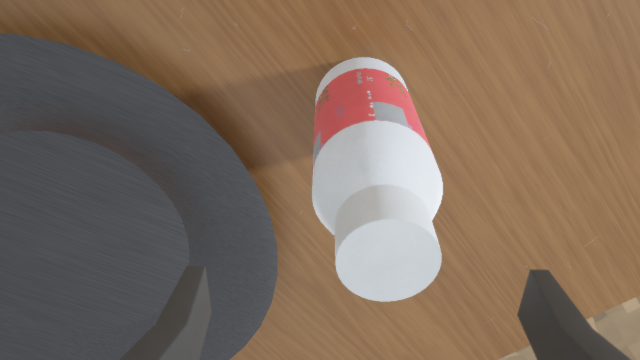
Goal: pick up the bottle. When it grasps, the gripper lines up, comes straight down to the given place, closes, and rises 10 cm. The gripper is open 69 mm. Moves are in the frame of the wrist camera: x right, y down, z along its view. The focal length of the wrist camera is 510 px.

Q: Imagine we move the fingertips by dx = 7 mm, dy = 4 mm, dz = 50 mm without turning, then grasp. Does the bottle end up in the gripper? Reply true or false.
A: false
